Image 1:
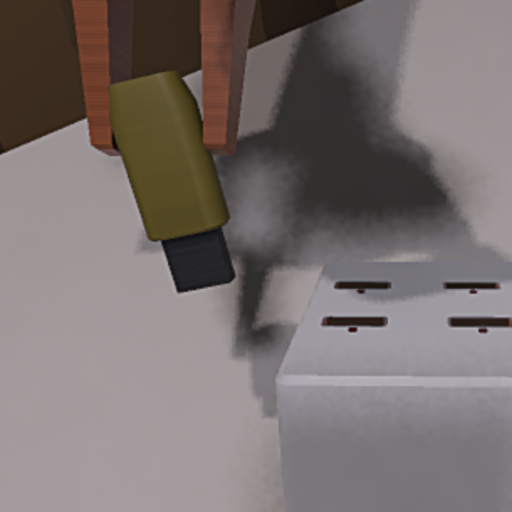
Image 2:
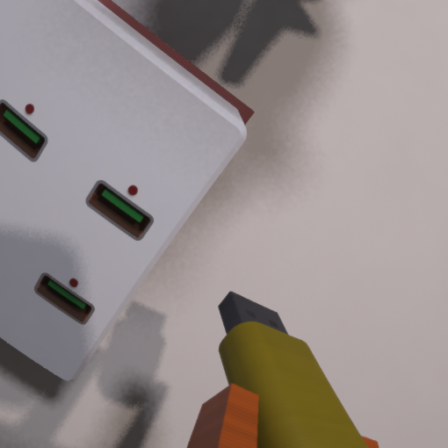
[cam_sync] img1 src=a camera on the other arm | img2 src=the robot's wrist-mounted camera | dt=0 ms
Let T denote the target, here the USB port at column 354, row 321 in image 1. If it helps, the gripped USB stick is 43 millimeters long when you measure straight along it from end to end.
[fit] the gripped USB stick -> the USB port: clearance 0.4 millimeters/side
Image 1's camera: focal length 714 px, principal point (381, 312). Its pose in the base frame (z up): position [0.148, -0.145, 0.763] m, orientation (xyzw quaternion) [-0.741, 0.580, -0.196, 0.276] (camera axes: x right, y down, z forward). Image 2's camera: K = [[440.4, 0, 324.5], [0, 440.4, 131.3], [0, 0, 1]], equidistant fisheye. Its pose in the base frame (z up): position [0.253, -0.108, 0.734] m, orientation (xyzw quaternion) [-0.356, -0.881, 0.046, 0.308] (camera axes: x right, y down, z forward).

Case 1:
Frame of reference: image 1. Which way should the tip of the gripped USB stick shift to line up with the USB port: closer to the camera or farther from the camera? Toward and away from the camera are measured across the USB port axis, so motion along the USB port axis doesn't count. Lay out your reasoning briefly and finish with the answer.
Image 1: leading end at (207, 285), USB port at (354, 321)
Image 2: leading end at (248, 309), USB port at (119, 210)
Let g be the gap along the axis, d the offset away from image 1's camera, and s the offset to the right in image 1
s ≈ -30.7 mm
In image 1 it looks 8.4 mm out along the axis: 0.94 g + 0.34 d + 0.04 s = 8.4
In image 2 it looks 1.7 mm out along the axis: 0.37 g + 0.91 d + 0.2 s = 1.7
Solving: g = 8.4 mm, d = 5.2 mm
So: closer

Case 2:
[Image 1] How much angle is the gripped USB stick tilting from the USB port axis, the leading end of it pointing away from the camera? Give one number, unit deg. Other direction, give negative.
-3
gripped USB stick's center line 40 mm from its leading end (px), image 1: (148, 92)
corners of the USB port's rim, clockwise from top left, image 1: (326, 317), (384, 317), (383, 326), (323, 325)
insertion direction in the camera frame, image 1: [0.01, 0.94, 0.33]
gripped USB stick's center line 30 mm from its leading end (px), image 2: (298, 425)
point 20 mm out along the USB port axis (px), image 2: (93, 248)
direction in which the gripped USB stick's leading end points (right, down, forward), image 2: [-0.37, -0.26, 0.89]
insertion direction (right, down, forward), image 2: [-0.23, -0.13, 0.96]
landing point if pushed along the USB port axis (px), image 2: (245, 290)
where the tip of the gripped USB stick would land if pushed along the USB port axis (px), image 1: (210, 321)

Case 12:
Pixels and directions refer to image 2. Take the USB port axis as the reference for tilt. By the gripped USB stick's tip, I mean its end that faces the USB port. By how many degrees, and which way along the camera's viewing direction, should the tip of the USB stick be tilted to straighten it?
5° away from the camera

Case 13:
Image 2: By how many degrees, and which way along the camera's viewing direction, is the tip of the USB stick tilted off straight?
5° toward the camera

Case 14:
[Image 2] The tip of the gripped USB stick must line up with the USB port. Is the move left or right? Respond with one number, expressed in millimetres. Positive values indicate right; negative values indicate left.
-28.8

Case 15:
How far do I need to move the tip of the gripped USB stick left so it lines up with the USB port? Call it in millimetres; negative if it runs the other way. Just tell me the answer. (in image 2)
+28.8
